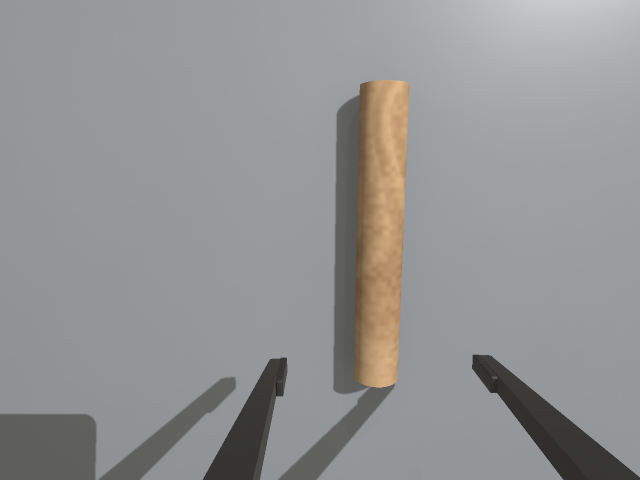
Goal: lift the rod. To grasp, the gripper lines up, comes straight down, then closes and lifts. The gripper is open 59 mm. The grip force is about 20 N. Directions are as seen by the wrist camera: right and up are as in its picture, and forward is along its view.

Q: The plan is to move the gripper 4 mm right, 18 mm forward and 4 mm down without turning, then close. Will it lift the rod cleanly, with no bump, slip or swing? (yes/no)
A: no
